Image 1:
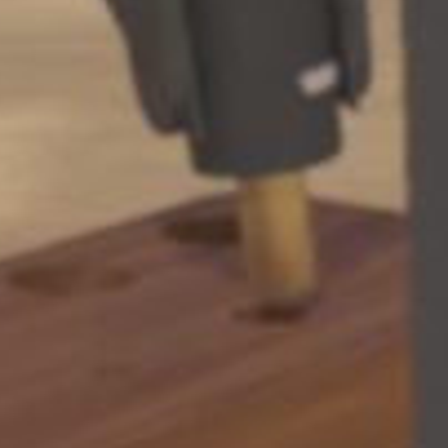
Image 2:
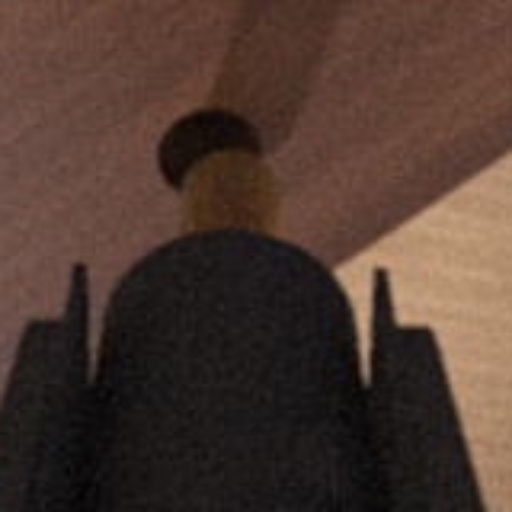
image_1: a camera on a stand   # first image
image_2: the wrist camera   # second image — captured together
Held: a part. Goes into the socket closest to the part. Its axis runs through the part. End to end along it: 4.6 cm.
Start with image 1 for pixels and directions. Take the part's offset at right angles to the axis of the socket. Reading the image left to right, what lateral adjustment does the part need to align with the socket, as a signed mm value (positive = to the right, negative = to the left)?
-1.9 mm
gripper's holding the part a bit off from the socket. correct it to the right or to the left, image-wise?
to the left
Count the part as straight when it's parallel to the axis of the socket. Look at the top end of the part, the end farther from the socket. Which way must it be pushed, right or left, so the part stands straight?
Right
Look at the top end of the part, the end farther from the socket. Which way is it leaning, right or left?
Left
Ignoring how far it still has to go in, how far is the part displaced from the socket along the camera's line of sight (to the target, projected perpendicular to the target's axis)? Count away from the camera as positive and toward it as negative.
-0.7 mm
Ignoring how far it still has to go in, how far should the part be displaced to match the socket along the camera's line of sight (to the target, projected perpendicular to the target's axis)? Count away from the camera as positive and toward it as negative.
+0.7 mm
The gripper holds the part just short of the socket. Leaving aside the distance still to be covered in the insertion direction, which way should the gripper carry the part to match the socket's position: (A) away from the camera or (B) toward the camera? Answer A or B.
A
